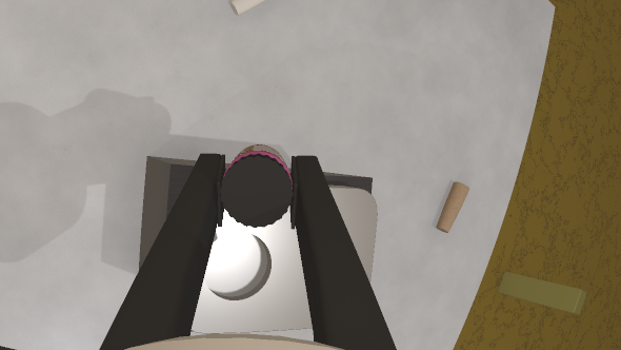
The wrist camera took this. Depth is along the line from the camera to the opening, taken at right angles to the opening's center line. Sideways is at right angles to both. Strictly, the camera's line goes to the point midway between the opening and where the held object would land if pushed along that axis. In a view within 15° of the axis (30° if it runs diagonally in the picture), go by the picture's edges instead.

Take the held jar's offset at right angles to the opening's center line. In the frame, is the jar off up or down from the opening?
up
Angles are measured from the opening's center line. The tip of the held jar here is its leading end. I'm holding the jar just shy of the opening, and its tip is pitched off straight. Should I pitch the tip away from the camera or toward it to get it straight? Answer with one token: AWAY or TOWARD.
TOWARD
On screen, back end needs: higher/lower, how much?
Higher, 11.8°
